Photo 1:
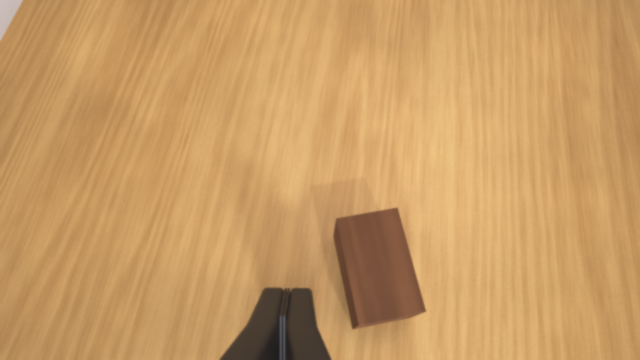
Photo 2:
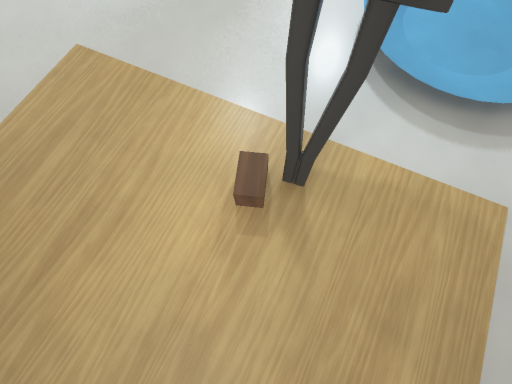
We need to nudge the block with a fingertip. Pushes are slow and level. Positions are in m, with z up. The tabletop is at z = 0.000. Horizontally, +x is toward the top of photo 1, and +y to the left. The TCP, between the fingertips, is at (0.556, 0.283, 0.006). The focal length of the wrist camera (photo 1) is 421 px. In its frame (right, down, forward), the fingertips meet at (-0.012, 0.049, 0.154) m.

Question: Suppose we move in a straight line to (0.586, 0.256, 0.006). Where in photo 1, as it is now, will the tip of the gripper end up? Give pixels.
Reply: (356, 232)

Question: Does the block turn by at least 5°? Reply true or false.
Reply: true

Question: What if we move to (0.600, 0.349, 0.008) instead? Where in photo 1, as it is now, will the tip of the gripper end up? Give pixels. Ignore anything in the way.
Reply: (125, 196)
